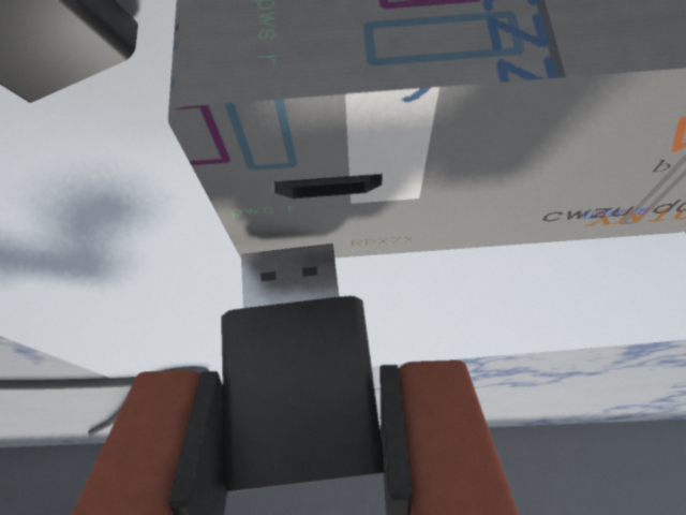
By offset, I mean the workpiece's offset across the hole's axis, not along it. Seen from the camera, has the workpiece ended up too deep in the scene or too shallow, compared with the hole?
Too deep
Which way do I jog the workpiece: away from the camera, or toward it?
toward
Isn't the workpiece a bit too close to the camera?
No
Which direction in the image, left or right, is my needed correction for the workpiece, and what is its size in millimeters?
Right, 6 mm
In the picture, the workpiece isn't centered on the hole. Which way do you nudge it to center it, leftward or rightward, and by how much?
Rightward, 6 mm
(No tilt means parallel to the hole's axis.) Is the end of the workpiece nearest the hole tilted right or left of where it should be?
left
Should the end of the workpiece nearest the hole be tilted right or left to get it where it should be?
right
